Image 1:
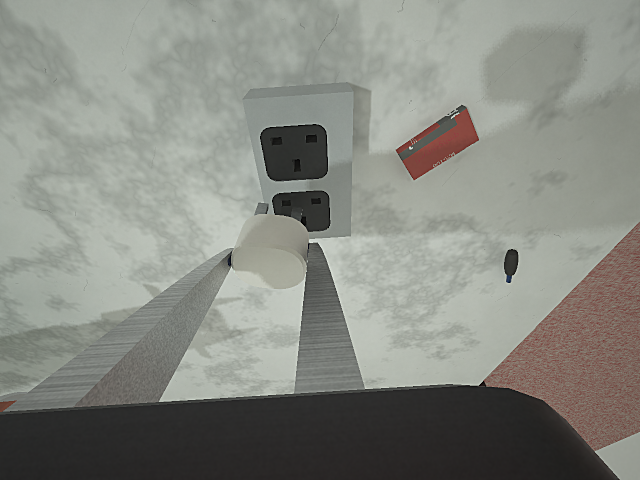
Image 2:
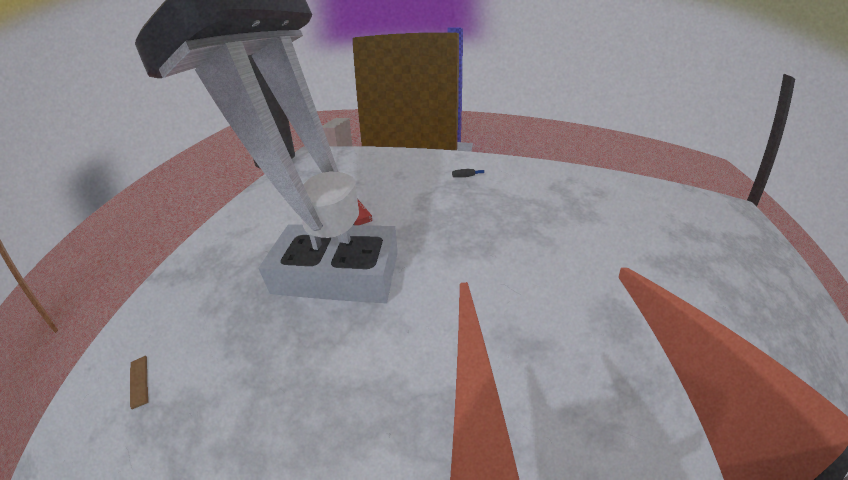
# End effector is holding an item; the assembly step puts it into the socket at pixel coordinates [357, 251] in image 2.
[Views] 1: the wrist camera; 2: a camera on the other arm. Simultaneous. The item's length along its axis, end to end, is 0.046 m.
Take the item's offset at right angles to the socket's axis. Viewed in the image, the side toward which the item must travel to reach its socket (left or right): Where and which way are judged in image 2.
Right
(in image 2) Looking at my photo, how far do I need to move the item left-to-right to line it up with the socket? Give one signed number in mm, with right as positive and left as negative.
+14.7 mm
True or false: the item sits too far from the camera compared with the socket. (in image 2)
False
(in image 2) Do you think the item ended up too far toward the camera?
Yes
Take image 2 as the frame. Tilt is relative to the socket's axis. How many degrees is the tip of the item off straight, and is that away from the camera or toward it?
4.9°, away from the camera
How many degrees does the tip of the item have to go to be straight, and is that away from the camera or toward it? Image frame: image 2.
4.9°, toward the camera
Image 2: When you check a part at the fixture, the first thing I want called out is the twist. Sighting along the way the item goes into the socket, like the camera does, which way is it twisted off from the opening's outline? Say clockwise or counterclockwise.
clockwise
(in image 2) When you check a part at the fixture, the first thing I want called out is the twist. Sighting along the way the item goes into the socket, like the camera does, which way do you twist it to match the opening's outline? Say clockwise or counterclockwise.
counterclockwise
